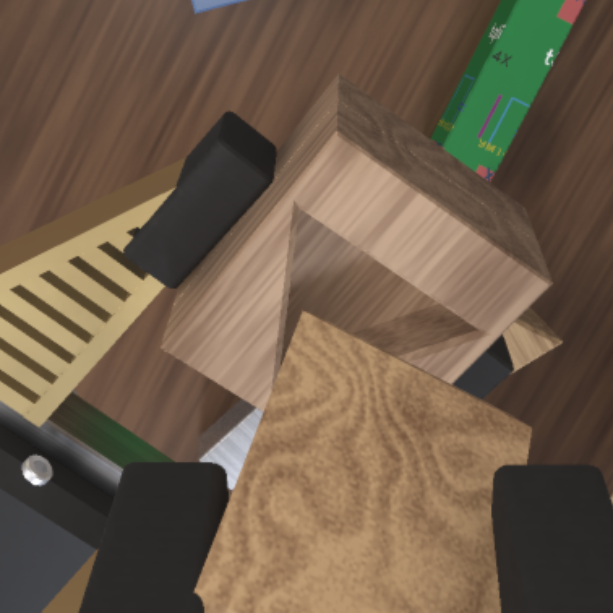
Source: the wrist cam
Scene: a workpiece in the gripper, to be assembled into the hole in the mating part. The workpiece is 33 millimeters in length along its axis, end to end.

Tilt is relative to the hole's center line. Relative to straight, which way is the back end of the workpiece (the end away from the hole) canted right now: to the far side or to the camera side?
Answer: Far side

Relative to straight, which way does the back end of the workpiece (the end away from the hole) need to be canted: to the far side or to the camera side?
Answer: Camera side

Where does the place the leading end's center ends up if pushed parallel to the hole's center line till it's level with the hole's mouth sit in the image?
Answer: (382, 275)

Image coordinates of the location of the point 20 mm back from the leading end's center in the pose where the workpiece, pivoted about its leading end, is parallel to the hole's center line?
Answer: (396, 525)

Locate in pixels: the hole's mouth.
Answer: (351, 317)

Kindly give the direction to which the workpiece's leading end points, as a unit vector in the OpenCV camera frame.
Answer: [0.29, -0.65, 0.70]

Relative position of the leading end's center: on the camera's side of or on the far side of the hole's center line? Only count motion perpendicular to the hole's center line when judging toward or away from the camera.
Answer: camera's side

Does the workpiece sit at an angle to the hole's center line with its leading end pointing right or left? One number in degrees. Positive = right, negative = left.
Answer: 15.3

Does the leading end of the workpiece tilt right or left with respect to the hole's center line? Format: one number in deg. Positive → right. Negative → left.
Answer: 15.3

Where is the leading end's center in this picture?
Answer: (388, 393)

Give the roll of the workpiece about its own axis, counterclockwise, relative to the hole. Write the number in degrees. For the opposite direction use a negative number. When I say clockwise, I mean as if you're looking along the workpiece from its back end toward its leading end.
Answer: 10.7

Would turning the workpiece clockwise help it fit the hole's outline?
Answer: Yes.

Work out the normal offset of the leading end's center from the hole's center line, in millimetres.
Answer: 8.0 mm
